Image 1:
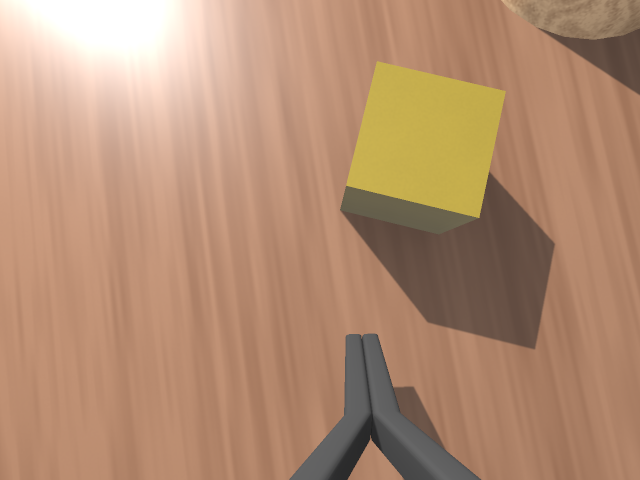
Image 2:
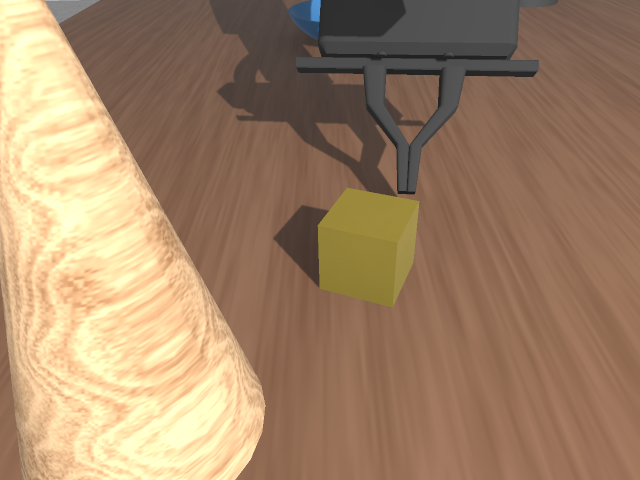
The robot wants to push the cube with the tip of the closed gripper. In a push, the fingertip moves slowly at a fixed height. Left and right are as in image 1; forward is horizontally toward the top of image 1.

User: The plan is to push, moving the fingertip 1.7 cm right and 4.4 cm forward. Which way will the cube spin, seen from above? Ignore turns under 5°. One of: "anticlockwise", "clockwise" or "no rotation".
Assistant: anticlockwise
